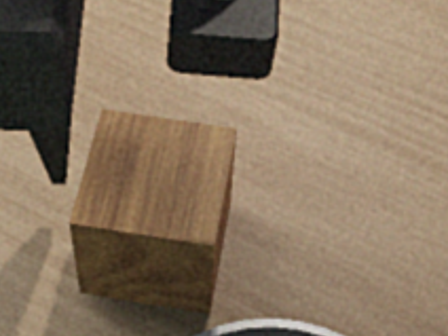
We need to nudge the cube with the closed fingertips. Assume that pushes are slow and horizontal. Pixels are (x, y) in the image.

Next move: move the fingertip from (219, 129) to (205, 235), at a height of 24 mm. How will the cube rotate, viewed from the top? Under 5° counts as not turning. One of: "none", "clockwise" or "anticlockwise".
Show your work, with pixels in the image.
In the image, it goes mostly down.
The center of mass is at (156, 212). Projected to the push's height, it's at (156, 220).
The push's line passes right of the center of mass.
Pushing down, right of the center of mass, turns it clockwise.
Answer: clockwise
